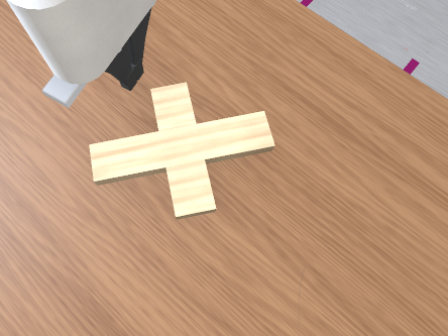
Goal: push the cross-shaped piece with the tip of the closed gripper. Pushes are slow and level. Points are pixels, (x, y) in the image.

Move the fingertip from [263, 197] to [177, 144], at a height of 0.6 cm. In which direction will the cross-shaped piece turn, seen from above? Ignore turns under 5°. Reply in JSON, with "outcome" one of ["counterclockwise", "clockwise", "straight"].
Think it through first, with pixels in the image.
In the image, it goes mostly left.
The center of mass is at [181, 147].
The push's line passes through the center of mass.
Pushing left, through the center of mass, slides it with almost no turn.
Answer: {"outcome": "straight"}
